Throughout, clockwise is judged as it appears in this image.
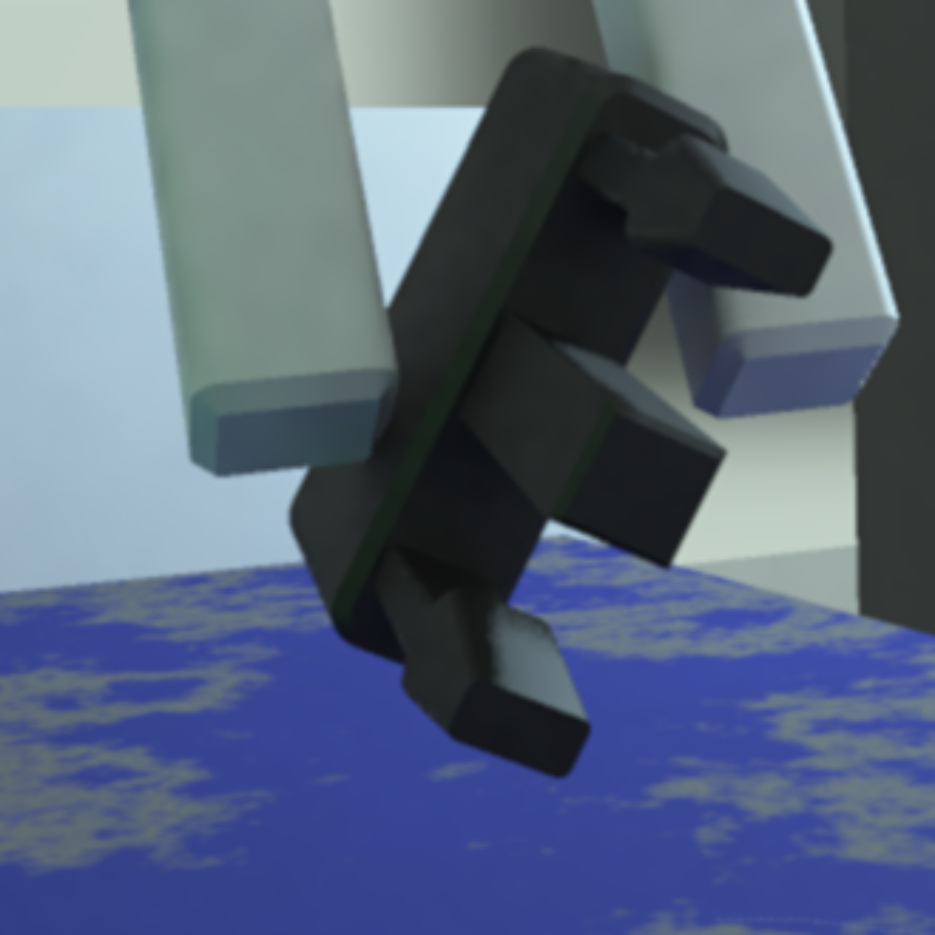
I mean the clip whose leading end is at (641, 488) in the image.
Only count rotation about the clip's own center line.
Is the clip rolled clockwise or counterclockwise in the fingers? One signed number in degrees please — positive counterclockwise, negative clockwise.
-30.1
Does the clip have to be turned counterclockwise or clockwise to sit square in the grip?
Counterclockwise
